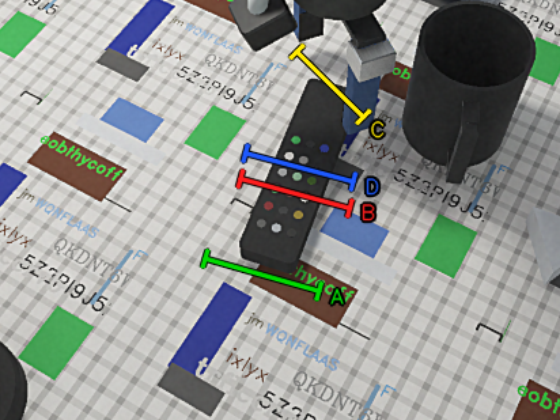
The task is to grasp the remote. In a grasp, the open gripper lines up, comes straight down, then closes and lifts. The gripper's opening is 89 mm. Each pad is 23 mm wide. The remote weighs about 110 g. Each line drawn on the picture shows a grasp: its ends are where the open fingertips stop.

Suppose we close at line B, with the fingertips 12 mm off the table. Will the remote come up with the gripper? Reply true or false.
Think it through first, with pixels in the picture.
Open fingertips: (240, 178) and (349, 208)
Way in: clear.
The fingers overlap it by 6 mm from their tips.
Width at the pads: 44 mm
Once gripped, the pads press on it head-on.
Weight: about 110 g
Center of mass: (301, 170), 24 mm horizontally from the middle of where it's gripped
The pads can hold that.
Answer: true
